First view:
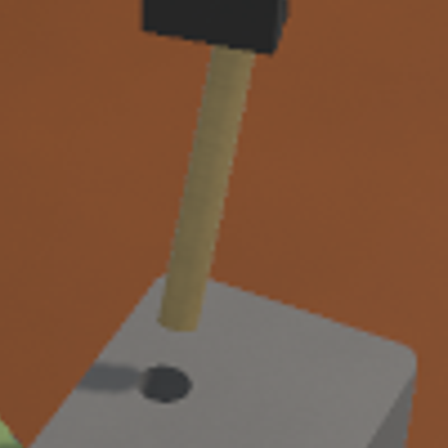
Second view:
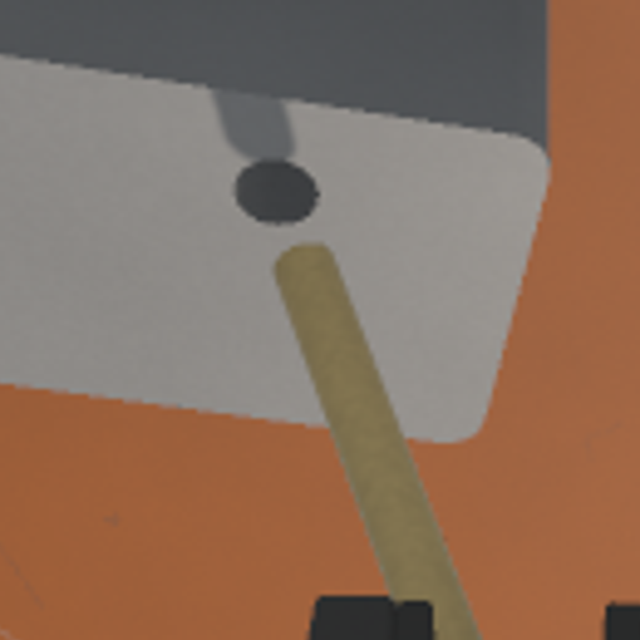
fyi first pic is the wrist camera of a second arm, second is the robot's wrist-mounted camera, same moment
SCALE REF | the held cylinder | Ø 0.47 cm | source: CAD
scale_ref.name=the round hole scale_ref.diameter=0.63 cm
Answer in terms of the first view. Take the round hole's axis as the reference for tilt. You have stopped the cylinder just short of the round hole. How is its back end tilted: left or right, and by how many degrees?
Right, 7°
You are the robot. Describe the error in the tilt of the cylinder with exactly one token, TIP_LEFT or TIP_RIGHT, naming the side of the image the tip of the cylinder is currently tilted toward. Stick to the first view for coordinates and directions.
TIP_LEFT
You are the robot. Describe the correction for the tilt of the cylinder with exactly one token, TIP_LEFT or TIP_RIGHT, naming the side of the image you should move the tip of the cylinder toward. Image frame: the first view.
TIP_RIGHT
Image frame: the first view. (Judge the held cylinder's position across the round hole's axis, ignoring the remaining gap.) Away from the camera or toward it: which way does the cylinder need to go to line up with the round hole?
toward
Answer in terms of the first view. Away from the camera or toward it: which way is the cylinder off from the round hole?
away
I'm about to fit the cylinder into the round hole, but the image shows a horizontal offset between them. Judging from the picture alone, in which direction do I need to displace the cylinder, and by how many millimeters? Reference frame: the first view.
Left, 1.1 mm.
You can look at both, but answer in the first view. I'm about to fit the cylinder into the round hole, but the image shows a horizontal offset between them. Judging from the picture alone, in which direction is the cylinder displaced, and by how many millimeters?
Right, 1.1 mm.
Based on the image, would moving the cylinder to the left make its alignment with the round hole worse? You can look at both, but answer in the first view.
No
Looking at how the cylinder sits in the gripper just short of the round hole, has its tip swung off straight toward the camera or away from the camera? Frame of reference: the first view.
Its tip has swung 18° toward the camera.
